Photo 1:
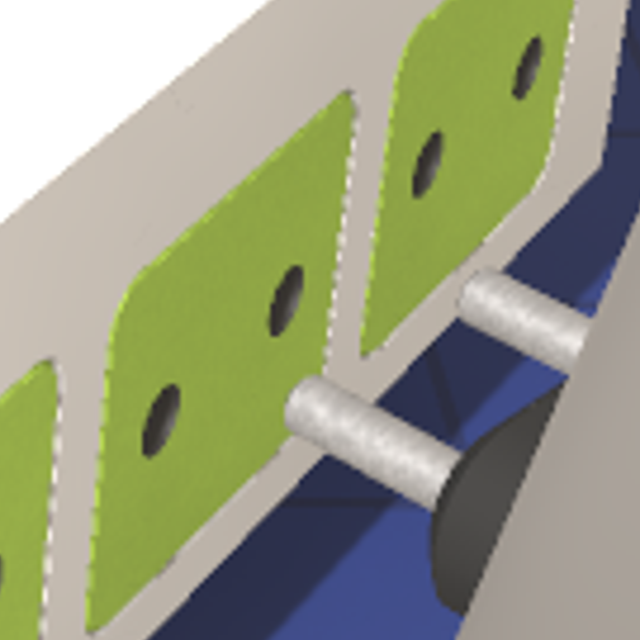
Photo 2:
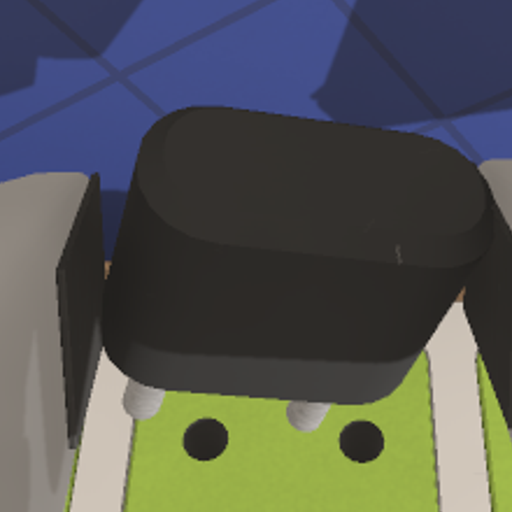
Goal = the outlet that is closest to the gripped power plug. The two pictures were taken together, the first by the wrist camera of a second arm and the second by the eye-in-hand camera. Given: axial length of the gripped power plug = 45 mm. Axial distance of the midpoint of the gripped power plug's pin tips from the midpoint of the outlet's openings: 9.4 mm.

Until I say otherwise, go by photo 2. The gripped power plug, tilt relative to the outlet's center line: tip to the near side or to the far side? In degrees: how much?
2° to the far side
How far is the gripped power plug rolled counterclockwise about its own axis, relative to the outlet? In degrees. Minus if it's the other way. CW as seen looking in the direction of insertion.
3
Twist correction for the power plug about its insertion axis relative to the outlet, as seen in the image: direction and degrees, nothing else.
clockwise 3°
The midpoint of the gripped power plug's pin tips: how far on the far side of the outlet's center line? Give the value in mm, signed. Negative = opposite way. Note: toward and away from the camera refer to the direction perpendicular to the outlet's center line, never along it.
-0.5
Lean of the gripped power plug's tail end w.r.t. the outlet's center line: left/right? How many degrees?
14° right
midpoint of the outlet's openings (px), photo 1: (225, 359)
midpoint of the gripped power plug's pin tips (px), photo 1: (388, 345)
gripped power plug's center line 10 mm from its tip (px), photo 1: (498, 404)
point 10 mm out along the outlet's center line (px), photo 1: (351, 405)
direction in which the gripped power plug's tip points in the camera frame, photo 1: [-0.69, -0.41, 0.59]
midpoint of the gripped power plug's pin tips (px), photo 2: (223, 409)
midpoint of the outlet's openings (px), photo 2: (283, 440)
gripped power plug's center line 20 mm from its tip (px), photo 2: (263, 319)
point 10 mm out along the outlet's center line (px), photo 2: (283, 399)
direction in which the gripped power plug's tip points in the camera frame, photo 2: [-0.27, 0.69, 0.68]
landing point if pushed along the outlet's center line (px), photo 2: (226, 448)
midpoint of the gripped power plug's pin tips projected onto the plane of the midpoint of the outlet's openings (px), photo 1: (271, 303)
